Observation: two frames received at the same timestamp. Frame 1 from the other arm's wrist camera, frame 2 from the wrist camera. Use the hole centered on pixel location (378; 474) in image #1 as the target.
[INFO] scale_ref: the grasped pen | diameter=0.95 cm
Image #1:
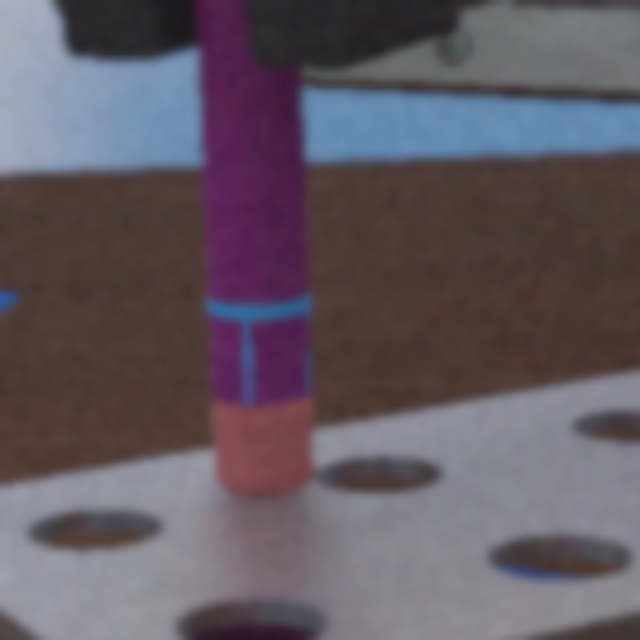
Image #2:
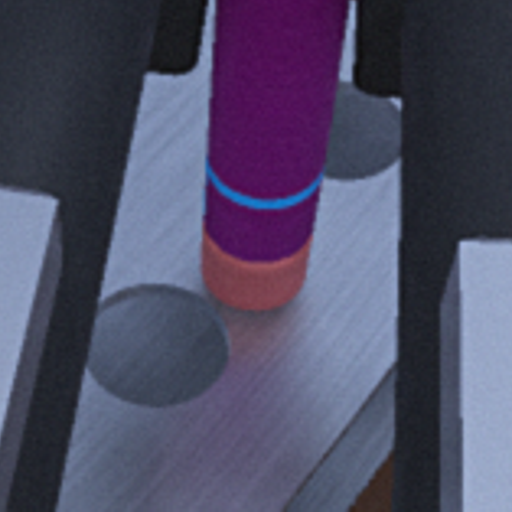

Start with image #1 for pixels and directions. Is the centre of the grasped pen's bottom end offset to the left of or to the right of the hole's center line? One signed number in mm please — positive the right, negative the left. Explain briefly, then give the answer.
Lower end at [265, 486], hole at [378, 474]
Gap along the axis ≈ 0.1 mm
Pushed straight in, it lands at [265, 488]
Its miss has a component of 113.6 px to the left
Scale that way ≈ 10.39 px/mm
Offset = 113.6 / 10.39 = 10.9 mm
Final answer: -10.9
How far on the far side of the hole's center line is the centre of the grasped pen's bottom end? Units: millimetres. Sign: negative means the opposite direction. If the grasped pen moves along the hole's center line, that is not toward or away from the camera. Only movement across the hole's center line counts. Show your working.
Image #1: lower end at [265, 486], hole at [378, 474]
Image #2: lower end at [253, 271], hole at [155, 343]
Let g be the gap along the axis, d the offset away from image #1's camera, and s the offset to the right in image #1
s ≈ -10.9 mm
In image #1 it looks -0.9 mm out along the axis: 0.96 g + 0.29 d + 0.01 s = -0.9
In image #2 it looks 6.8 mm out along the axis: 0.47 g - 0.81 d - 0.36 s = 6.8
Solving: g = 0.2 mm, d = -3.4 mm
Final answer: -3.4
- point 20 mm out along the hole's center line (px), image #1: [374, 272]
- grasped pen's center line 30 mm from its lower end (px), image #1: [254, 175]
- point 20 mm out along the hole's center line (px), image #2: [156, 221]
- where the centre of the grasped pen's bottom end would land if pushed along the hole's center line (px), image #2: [252, 272]
